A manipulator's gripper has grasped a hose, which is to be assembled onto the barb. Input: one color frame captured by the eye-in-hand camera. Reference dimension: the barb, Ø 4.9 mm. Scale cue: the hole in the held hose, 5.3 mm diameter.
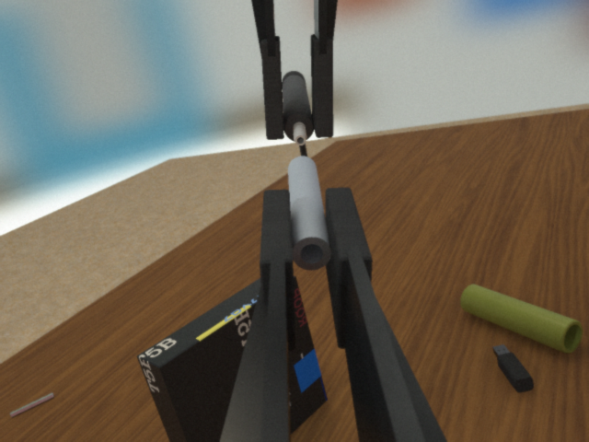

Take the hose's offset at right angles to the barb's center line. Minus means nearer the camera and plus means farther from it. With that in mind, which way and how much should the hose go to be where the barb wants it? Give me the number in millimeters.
-1.7 mm

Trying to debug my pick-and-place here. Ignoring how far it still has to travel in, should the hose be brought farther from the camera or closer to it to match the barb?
Closer

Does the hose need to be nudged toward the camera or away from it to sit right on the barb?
Toward it
